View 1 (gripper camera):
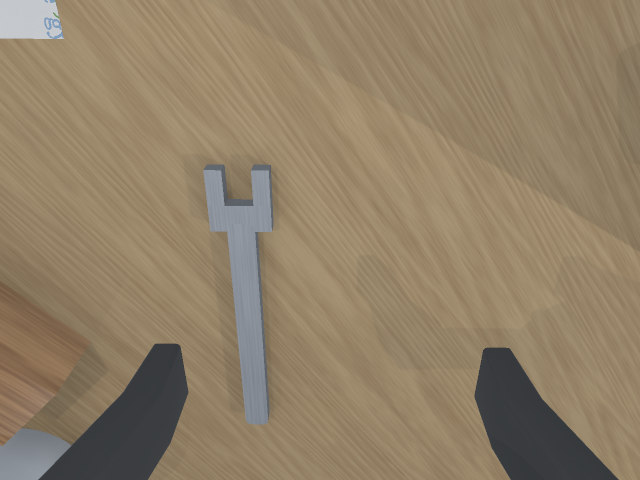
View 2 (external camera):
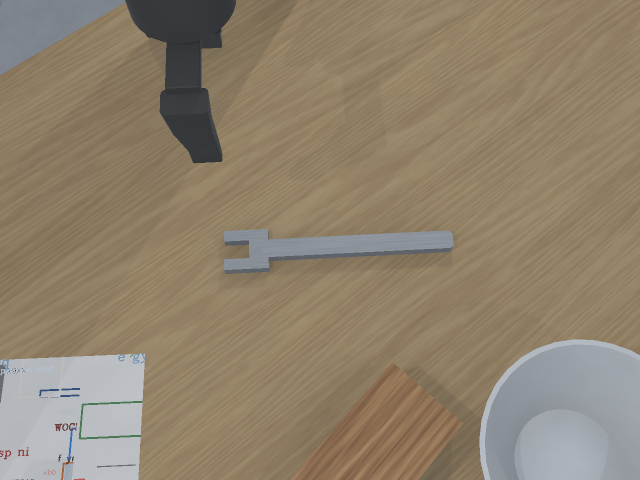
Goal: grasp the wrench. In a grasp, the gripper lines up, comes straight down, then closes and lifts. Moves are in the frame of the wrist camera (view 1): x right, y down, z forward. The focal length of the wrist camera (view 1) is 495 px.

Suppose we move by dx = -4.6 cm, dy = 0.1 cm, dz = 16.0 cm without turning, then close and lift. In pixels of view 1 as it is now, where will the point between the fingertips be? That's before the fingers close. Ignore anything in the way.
(247, 301)

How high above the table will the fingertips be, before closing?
0.6 cm

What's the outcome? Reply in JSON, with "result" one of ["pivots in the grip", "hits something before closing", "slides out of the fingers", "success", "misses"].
{"result": "success"}
